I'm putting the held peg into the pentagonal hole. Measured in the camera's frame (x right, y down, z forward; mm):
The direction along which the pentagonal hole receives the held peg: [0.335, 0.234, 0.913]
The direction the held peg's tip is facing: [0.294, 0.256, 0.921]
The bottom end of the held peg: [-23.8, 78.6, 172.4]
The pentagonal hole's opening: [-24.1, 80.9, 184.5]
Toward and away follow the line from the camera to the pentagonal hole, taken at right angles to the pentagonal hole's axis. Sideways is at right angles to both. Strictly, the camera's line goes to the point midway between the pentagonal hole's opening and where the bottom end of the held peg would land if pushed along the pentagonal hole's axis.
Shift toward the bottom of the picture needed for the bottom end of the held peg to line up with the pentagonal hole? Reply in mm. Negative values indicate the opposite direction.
-2
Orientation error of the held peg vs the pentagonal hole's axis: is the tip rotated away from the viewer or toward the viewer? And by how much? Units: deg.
3 degrees away
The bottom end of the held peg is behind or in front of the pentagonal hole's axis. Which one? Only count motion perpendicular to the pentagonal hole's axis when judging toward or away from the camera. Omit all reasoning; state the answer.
In front
